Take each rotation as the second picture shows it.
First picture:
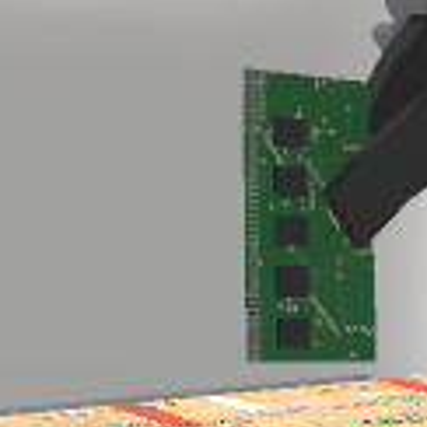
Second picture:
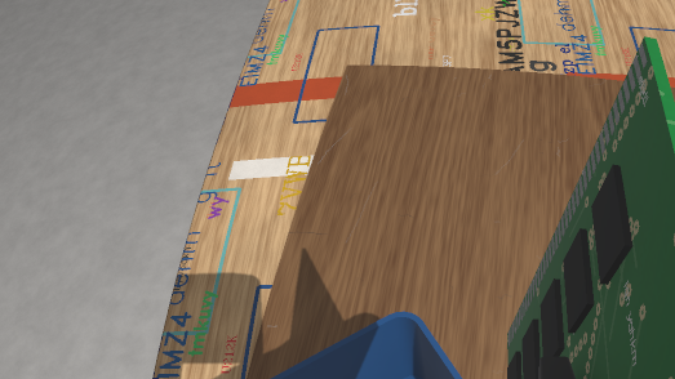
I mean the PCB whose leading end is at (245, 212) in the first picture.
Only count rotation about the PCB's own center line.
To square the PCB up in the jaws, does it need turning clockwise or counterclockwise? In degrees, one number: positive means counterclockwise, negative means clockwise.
+9.2

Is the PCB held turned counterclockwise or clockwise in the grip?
Clockwise

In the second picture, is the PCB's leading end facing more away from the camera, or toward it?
Away
